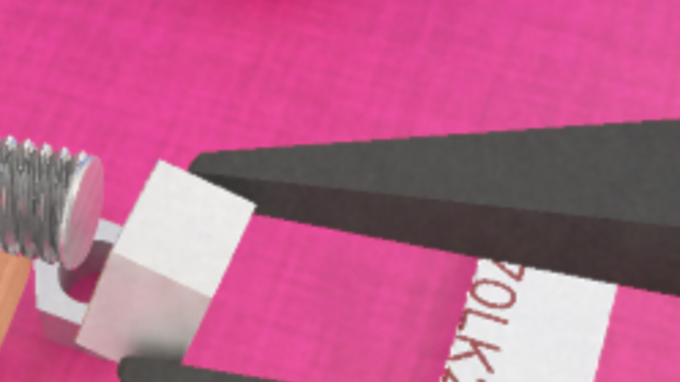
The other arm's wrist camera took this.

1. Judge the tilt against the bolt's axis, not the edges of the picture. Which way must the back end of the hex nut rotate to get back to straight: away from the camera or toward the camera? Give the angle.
Toward the camera, 8°
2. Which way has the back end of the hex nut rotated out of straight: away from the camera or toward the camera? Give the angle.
Away from the camera, 8°
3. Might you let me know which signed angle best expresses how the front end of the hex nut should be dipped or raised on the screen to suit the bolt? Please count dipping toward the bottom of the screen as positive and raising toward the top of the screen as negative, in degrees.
+12°
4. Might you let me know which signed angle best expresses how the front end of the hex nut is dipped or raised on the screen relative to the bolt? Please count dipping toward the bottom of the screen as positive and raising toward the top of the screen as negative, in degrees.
-12°
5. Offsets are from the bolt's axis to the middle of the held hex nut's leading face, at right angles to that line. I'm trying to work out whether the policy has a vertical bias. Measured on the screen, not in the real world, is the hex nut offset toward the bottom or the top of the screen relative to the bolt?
Bottom
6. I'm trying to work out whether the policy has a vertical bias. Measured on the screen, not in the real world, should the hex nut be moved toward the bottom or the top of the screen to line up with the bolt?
Top
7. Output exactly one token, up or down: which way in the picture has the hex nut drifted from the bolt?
down
